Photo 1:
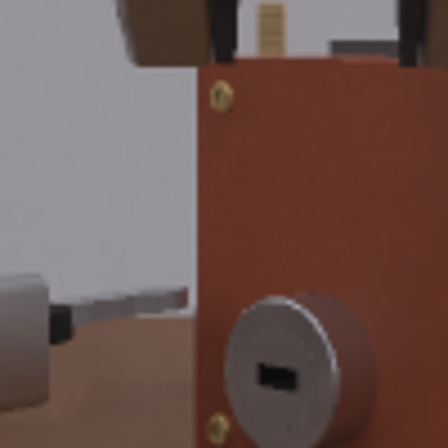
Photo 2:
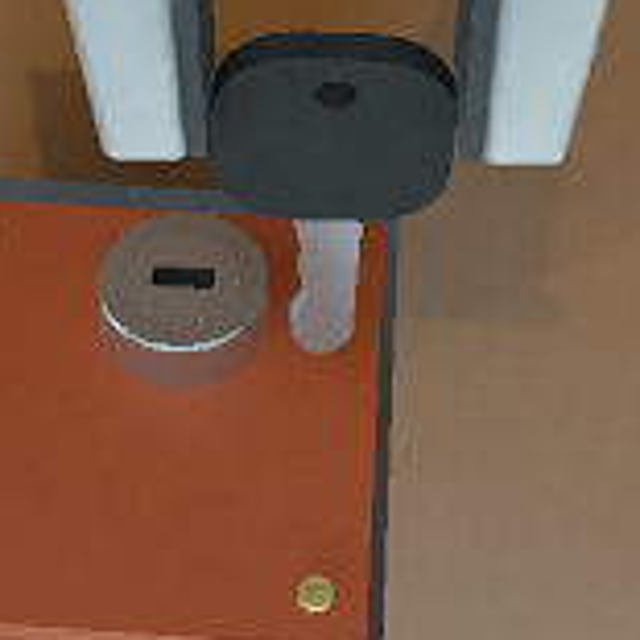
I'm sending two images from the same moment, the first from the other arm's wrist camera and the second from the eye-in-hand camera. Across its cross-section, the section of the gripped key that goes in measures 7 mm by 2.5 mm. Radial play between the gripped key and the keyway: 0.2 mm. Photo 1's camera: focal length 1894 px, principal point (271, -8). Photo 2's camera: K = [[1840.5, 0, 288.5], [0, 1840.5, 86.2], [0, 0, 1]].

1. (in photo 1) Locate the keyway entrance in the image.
(277, 377)
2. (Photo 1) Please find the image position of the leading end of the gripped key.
(183, 296)
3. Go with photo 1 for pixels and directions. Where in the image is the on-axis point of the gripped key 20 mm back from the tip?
(65, 312)
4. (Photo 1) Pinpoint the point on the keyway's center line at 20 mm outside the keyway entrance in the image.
(161, 398)
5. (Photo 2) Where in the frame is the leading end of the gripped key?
(319, 343)
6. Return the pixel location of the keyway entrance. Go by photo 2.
(182, 277)
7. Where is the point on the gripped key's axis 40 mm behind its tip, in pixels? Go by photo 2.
(334, 102)
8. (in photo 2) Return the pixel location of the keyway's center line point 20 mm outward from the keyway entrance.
(176, 167)
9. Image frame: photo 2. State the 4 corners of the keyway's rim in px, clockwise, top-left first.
(153, 265), (215, 269), (213, 289), (150, 285)
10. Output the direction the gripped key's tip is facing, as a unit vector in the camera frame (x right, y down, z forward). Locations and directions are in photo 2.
[-0.03, 0.68, 0.73]
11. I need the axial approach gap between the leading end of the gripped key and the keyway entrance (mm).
1 mm
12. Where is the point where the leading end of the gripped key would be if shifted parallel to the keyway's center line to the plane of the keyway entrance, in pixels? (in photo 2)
(318, 349)
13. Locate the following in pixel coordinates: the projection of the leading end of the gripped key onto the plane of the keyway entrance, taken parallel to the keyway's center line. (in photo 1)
(189, 295)
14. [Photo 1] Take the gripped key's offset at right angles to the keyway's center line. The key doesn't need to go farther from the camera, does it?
No, it doesn't.
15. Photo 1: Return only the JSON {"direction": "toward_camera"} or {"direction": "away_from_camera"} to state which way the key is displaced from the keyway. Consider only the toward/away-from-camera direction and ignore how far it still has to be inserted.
{"direction": "away_from_camera"}
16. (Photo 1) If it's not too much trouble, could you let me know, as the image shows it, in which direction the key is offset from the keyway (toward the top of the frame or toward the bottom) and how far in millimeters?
Toward the top of the frame, 12 mm
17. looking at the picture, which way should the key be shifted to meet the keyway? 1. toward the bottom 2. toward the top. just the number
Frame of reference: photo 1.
1
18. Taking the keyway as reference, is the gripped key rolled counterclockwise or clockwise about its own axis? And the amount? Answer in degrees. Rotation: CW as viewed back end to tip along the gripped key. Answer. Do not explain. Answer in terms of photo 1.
Counterclockwise, 3°
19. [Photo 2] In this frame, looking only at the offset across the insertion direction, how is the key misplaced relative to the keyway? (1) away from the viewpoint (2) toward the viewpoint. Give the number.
2
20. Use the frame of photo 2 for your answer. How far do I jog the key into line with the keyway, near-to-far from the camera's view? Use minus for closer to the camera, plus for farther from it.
+10 mm
